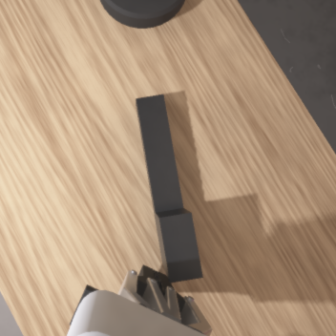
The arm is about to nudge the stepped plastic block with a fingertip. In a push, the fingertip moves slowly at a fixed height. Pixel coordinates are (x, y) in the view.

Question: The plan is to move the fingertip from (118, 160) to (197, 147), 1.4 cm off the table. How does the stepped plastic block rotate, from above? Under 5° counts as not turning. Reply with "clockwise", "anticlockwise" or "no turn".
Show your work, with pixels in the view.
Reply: In the view, it goes mostly right.
The center of mass is at (167, 201).
The push's line passes above the center of mass.
Pushing right, above the center of mass, turns it clockwise.
Answer: clockwise
